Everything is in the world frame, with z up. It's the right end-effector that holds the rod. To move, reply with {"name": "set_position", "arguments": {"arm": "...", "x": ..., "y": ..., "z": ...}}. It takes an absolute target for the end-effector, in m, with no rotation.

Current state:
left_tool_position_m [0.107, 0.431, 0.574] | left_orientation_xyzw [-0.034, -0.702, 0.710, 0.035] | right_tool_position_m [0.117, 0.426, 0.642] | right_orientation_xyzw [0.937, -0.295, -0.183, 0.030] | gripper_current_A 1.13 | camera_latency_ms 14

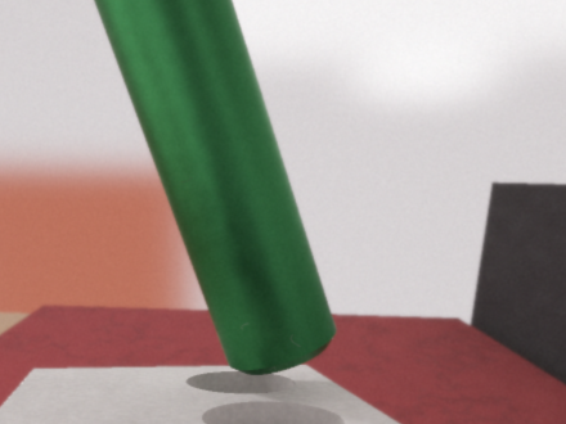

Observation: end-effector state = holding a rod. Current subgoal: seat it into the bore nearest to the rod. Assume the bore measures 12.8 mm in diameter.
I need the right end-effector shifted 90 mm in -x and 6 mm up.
{"name": "set_position", "arguments": {"arm": "right", "x": 0.027, "y": 0.426, "z": 0.648}}
